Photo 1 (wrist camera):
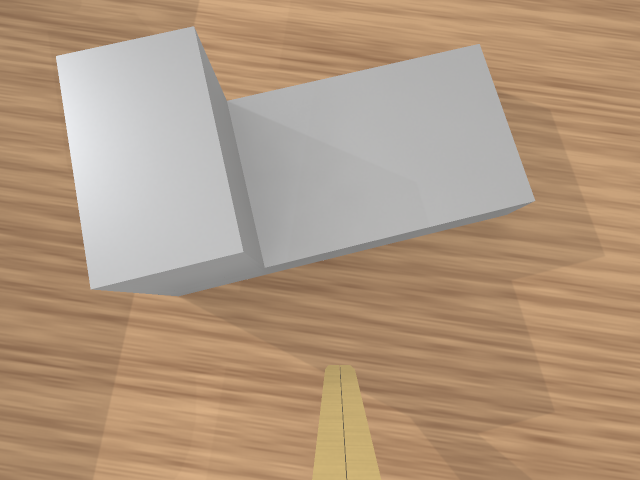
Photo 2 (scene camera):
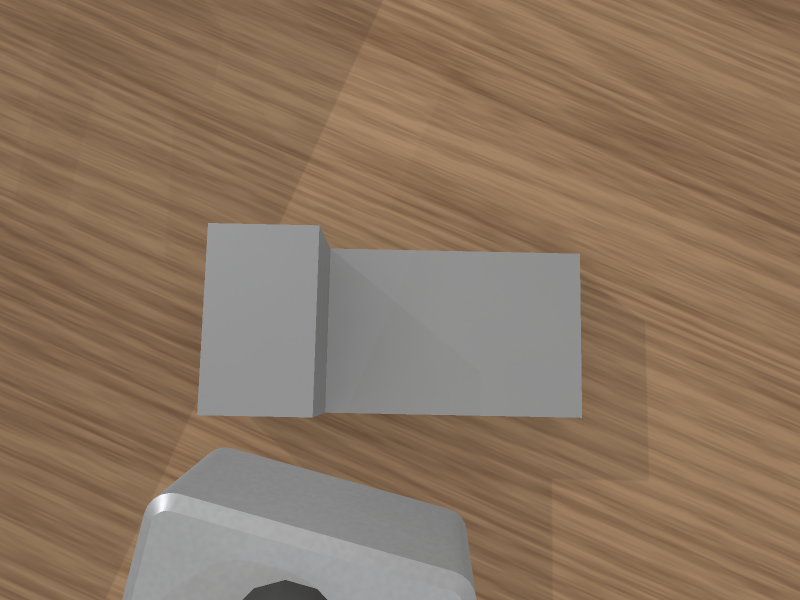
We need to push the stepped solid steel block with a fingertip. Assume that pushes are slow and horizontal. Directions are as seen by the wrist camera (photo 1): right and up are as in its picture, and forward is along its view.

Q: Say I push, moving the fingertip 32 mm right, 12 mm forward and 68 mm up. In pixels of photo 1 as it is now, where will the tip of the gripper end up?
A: [443, 132]

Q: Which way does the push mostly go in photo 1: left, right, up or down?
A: up

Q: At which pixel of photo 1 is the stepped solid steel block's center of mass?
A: [282, 172]

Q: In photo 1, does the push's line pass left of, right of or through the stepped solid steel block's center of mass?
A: Right of it

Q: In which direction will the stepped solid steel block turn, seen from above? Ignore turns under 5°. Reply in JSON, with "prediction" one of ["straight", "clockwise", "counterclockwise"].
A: {"prediction": "counterclockwise"}
